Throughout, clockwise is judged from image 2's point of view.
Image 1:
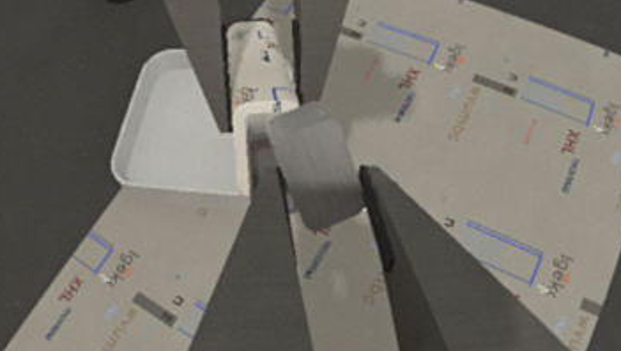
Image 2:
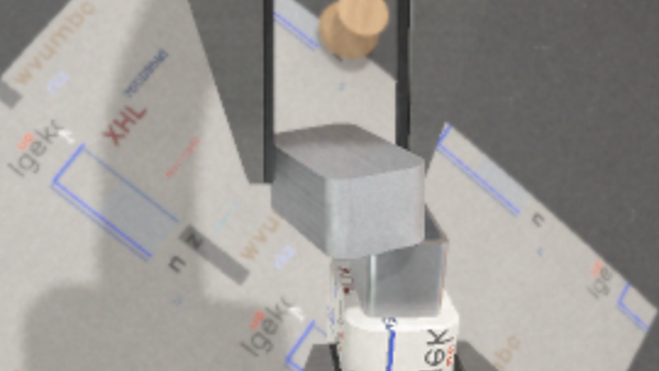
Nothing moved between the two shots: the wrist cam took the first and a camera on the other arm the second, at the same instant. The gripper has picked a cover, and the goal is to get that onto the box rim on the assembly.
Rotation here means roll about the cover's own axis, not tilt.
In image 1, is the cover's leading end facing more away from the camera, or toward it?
away

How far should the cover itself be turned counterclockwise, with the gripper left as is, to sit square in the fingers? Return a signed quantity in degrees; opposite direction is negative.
-23

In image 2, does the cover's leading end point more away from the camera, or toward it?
away

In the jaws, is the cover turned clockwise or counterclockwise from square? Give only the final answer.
counterclockwise
